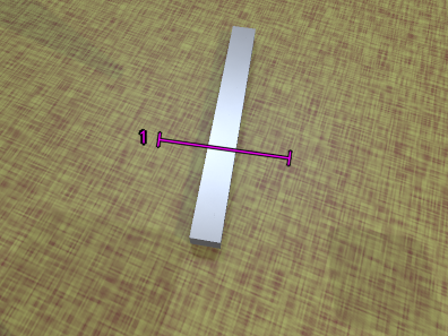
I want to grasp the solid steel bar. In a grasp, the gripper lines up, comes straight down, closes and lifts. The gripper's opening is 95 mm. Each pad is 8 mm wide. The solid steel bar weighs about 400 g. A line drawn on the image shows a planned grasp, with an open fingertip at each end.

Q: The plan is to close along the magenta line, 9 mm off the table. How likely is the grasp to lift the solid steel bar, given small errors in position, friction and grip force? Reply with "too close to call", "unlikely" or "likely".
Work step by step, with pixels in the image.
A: Open fingertips: [159, 139] and [289, 158]
Way in: clear.
The fingers overlap it by 5 mm from their tips.
Width at the pads: 19 mm
Once gripped, the pads press on it head-on.
Weight: about 400 g
Center of mass: [227, 121], 24 mm horizontally from the middle of where it's gripped
The pads can hold that.
Answer: likely
